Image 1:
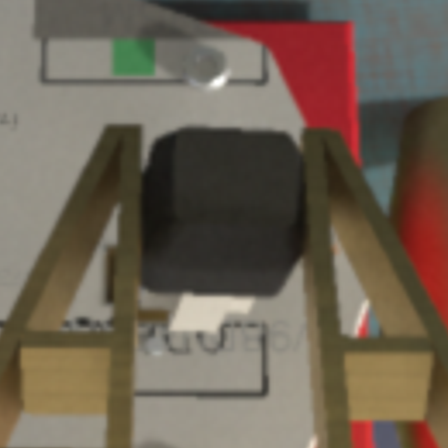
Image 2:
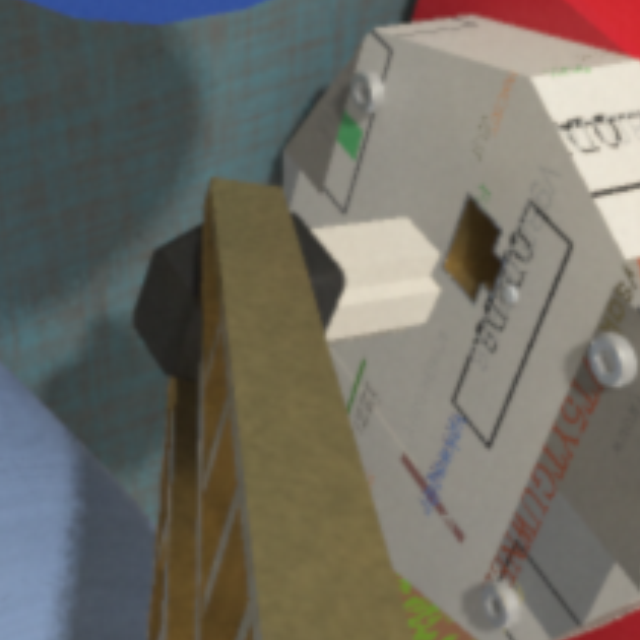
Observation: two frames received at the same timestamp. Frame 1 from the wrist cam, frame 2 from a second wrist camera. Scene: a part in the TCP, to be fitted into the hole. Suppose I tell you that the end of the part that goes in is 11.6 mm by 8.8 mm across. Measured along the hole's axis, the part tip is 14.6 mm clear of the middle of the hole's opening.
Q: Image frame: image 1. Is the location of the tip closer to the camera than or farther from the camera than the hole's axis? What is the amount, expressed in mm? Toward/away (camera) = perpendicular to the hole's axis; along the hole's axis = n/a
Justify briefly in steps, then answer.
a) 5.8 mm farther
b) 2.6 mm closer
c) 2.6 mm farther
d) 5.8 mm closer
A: Image 1: tip at x=193, y=280, hole at x=156, y=275
Image 2: tip at x=407, y=274, hole at x=471, y=249
Let g be the gap along the axis, d the offset away from image 1's camera, and s the offset to the right in image 1
s ≈ 4.1 mm
In image 1 it looks -0.9 mm out along the axis: 0.32 g + 0.95 d - 0.03 s = -0.9
In image 2 it looks 7.8 mm out along the axis: 0.81 g + 0.41 d - 0.42 s = 7.8
Solving: g = 14.7 mm, d = -5.8 mm
=> d
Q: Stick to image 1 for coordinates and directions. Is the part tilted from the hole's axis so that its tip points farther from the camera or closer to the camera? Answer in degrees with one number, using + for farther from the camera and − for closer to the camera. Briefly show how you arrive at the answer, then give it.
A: Tip at x=193, y=280
30 mm back along its center line: x=231, y=186
If it were straight, that would be at x=192, y=174
The difference has a component of 13.0 px closer to the camera
At about 10.26 px/mm, that's 13.0 / 10.26 = 1.3 mm
Its tail end leans asin(1.3 / 30) = 2° that way, so its tip points farther from the camera
=> 2
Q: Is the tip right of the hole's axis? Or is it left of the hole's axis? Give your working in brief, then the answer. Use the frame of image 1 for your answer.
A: Tip at x=193, y=280, hole at x=156, y=275
Gap along the axis ≈ 14.6 mm
Pushed straight in, it lands at x=193, y=322
Its miss has a component of 35.5 px right
Scale that way ≈ 8.66 px/mm
Offset = 35.5 / 8.66 = 4.1 mm
=> right
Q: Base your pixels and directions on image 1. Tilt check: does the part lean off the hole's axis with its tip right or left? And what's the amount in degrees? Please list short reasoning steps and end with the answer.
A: Tip at x=193, y=280
30 mm back along its center line: x=231, y=186
If it were straight, that would be at x=192, y=174
The difference has a component of 38.1 px right
At about 10.99 px/mm, that's 38.1 / 10.99 = 3.5 mm
Its tail end leans asin(3.5 / 30) = 7° that way, so its tip points left
=> 7° left
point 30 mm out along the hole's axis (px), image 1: x=149, y=177
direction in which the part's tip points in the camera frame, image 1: [-0.11, 0.44, 0.89]
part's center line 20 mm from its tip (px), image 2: x=264, y=296
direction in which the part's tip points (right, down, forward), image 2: [0.85, -0.06, 0.53]
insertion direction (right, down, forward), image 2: [0.89, -0.14, 0.44]
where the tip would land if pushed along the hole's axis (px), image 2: x=508, y=251
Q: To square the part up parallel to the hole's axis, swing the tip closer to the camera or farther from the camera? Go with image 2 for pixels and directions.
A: closer
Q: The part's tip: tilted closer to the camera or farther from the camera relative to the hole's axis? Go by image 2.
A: farther
